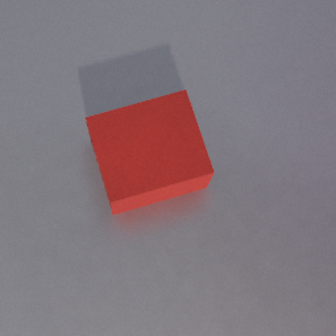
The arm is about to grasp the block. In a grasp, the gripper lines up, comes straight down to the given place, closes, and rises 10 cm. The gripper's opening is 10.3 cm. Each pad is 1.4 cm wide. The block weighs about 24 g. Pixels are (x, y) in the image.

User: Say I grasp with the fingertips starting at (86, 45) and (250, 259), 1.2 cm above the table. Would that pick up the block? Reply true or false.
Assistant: true
